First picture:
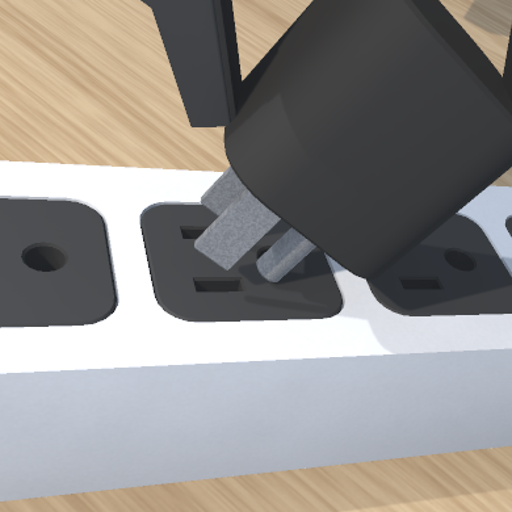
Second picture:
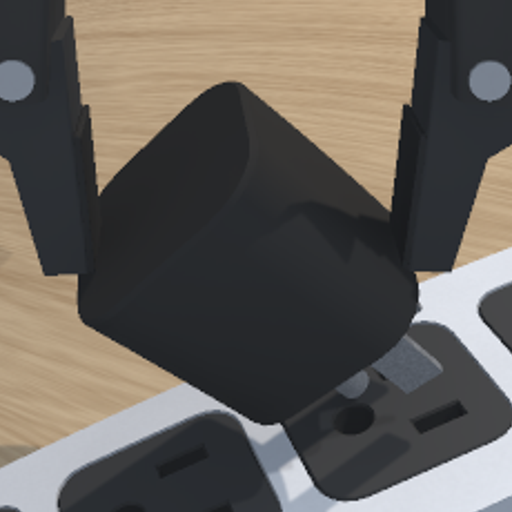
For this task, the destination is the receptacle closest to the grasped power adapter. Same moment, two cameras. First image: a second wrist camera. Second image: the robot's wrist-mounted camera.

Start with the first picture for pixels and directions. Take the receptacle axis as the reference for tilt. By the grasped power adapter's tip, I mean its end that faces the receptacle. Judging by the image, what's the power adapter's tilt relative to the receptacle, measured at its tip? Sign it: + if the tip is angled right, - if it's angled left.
-29°
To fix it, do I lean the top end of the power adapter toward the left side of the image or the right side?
Left side
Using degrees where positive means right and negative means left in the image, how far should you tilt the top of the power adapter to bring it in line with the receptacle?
-29°
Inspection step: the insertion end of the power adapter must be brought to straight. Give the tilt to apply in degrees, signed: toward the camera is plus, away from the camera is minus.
-8°
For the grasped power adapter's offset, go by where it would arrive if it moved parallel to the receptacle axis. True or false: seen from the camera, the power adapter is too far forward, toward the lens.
True
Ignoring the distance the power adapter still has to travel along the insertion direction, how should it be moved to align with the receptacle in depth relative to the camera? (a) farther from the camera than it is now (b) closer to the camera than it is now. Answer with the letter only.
a
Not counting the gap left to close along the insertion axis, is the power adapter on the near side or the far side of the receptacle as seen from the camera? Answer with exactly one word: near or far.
near
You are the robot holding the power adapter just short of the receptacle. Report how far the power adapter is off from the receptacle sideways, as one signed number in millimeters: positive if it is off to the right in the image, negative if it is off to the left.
-0.9 mm
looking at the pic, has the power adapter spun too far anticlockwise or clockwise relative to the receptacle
clockwise
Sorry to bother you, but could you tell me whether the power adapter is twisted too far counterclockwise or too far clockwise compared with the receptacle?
Clockwise
